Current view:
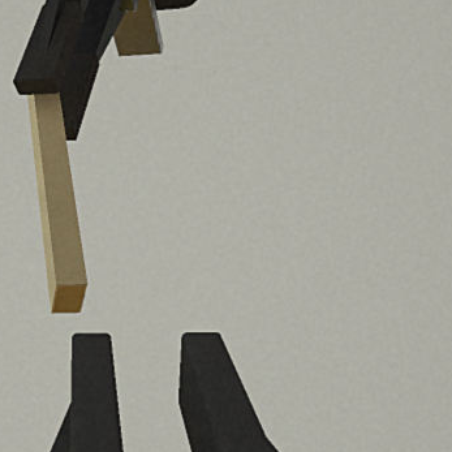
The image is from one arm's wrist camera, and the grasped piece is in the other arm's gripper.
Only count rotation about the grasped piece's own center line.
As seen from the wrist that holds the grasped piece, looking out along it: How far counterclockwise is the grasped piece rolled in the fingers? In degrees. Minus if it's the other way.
23
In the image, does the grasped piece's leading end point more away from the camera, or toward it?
toward
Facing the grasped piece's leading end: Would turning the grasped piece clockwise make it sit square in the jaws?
no
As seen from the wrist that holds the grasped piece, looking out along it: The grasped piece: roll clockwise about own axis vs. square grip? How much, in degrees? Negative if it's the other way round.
-23
